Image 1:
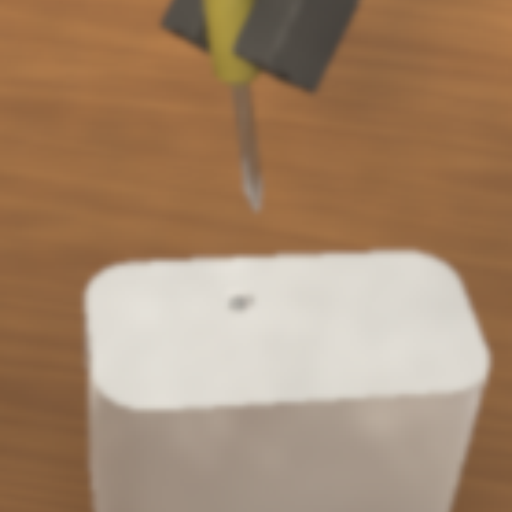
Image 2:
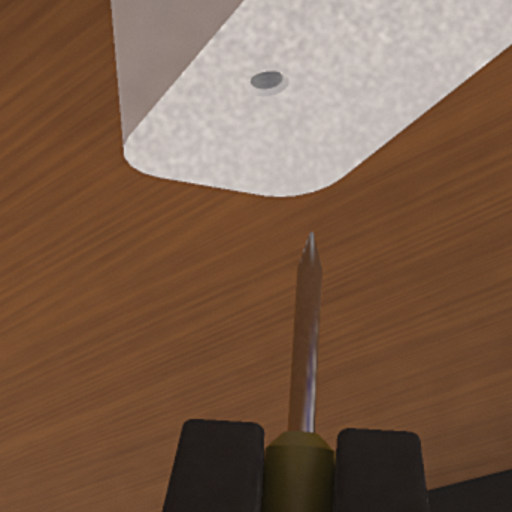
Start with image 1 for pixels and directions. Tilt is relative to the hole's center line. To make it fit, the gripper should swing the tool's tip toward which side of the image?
Left

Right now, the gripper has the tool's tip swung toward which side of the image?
Right

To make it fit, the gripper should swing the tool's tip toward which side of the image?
Left

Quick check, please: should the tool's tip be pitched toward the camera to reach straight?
No

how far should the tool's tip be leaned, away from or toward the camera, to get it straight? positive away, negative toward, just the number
+5.7°

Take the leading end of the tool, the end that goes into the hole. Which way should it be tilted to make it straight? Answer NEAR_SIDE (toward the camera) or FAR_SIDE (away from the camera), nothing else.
FAR_SIDE

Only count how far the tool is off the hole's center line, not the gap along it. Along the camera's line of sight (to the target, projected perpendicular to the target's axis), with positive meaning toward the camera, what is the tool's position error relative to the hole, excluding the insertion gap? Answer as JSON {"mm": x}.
{"mm": 2.0}

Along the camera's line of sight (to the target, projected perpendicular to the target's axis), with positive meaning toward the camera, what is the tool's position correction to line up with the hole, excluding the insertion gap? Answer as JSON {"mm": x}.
{"mm": -2.0}

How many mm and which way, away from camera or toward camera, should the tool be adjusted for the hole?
2.0 mm away from the camera.

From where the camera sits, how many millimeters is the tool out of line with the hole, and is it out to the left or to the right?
1.9 mm, to the right

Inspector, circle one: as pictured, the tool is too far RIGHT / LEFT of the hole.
Right
